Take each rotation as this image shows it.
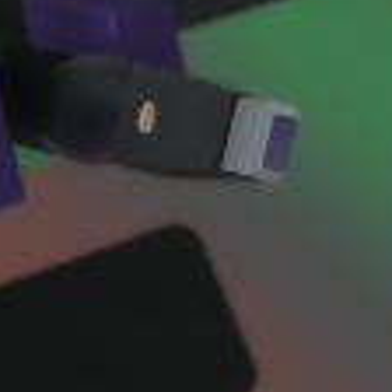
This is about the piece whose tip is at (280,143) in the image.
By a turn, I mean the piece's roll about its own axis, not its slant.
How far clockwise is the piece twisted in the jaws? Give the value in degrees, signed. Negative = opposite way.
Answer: 31
